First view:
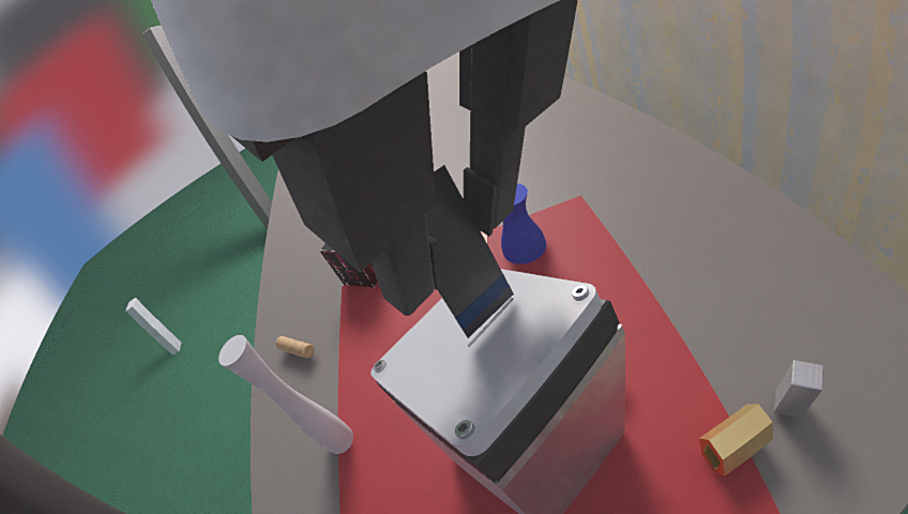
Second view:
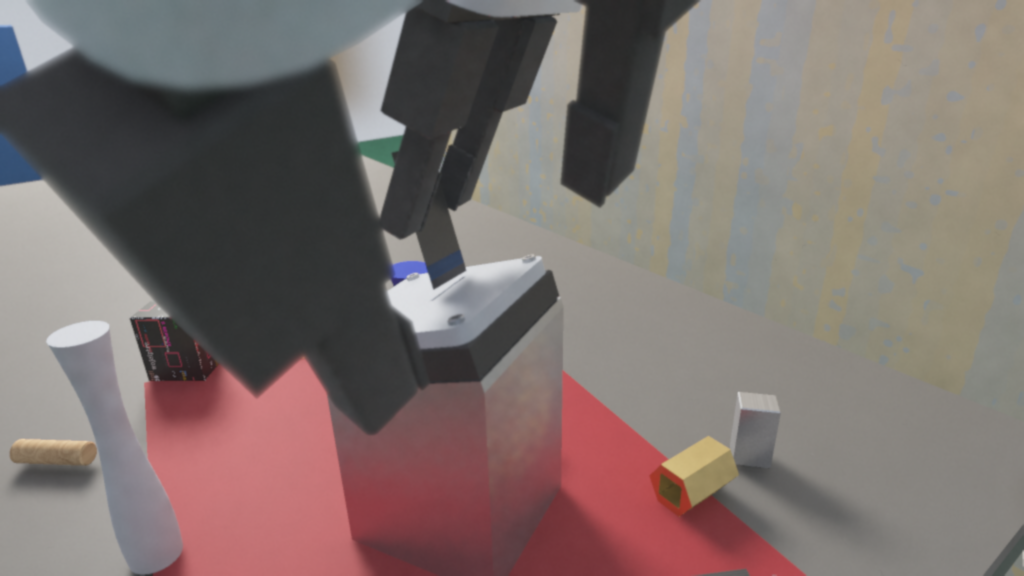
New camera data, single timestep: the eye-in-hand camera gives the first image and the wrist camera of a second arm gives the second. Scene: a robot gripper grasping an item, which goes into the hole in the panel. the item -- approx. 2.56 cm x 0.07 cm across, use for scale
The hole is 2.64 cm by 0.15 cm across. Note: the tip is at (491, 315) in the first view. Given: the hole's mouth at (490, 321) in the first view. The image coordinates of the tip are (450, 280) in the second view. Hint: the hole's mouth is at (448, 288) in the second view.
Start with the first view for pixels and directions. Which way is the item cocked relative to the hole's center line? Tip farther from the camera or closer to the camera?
closer
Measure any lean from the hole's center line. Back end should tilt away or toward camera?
toward
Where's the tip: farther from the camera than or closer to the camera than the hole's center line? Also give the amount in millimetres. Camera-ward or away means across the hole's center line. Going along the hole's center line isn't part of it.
closer, 1.2 mm
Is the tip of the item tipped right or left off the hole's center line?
left
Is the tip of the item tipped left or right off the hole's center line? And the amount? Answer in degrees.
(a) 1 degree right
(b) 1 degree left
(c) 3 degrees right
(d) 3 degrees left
d
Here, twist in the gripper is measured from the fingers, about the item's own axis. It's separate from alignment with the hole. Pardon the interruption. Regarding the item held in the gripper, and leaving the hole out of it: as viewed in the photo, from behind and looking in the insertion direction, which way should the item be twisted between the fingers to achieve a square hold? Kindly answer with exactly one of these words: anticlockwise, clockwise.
anticlockwise
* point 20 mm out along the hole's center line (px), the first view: (464, 283)
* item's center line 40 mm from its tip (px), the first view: (440, 226)
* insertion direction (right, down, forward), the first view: [0.50, 0.76, 0.41]
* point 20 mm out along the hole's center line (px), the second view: (433, 243)
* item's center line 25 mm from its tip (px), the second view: (433, 223)
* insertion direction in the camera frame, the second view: [0.29, 0.92, 0.28]
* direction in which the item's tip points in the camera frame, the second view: [0.26, 0.94, 0.22]
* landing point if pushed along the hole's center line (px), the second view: (452, 286)
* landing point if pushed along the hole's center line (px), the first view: (495, 321)
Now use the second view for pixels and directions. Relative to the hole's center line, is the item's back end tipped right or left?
right
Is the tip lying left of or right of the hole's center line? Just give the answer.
right
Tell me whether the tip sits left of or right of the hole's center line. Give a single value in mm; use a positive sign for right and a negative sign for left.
1.9
